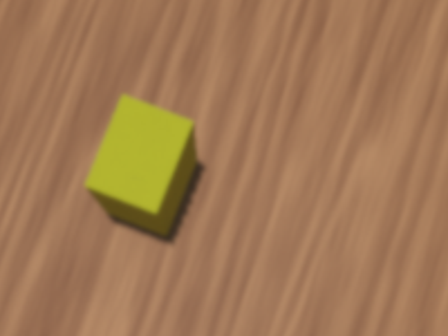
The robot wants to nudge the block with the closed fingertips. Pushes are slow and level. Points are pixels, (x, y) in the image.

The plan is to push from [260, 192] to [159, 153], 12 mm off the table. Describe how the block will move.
It slides, and turns counterclockwise by about 45° (seen from above).
